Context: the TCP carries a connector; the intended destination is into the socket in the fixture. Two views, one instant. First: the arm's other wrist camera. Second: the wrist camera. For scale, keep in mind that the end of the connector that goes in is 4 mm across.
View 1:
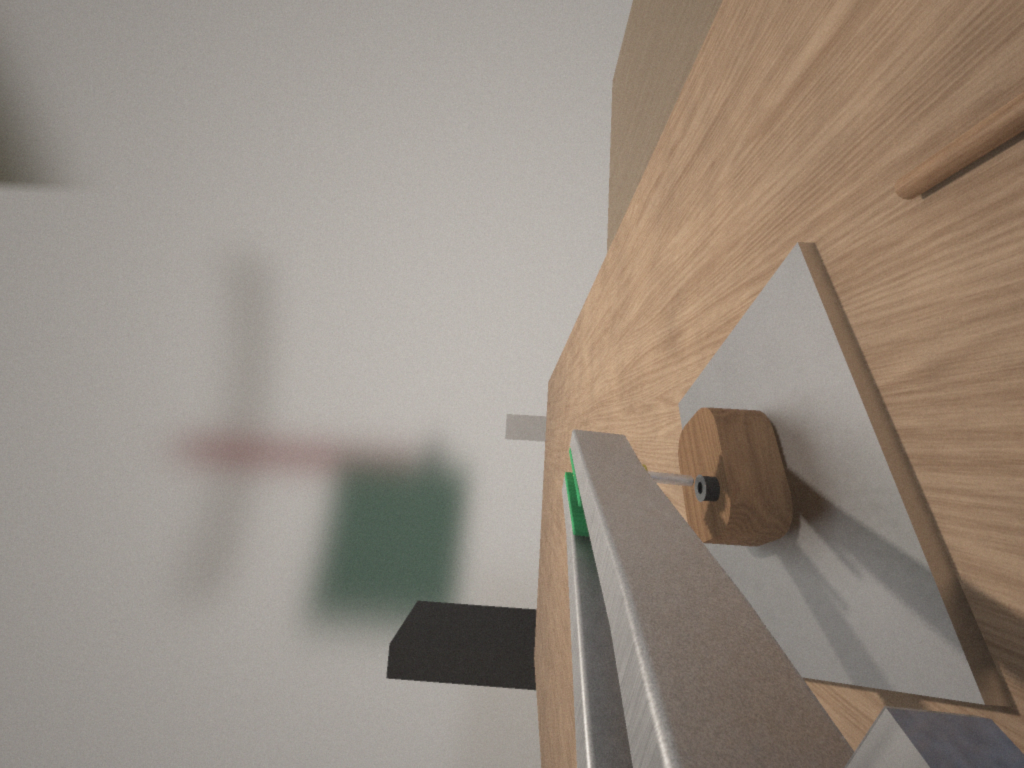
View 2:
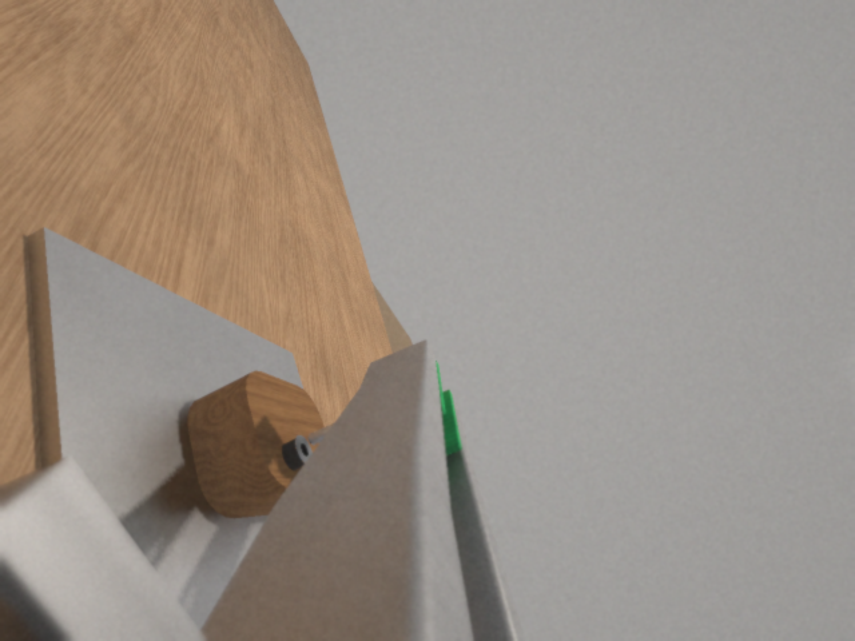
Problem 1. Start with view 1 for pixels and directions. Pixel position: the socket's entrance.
[700, 488]
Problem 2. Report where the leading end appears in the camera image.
[692, 481]
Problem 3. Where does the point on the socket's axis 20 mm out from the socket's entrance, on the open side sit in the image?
[644, 484]
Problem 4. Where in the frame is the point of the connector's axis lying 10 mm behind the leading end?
[665, 478]
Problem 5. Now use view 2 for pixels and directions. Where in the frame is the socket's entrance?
[304, 449]
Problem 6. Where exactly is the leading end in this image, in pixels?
[310, 440]
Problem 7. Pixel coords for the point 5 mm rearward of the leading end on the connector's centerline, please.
[324, 434]
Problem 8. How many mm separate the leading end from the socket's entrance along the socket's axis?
1.2 mm
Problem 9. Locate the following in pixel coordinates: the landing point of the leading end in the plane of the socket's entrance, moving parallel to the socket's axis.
[306, 441]
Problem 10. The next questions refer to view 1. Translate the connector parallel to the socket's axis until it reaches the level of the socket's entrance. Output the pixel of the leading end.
[695, 481]
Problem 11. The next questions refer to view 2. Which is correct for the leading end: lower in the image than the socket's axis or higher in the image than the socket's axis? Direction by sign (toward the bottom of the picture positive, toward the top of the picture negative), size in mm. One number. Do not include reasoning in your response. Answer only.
-1.9
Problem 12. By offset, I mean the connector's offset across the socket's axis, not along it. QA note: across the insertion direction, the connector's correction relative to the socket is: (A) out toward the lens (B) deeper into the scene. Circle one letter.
A
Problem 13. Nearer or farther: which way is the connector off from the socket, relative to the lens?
Farther
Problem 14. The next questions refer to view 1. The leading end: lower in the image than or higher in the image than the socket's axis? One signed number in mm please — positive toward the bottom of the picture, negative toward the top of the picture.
-2.3
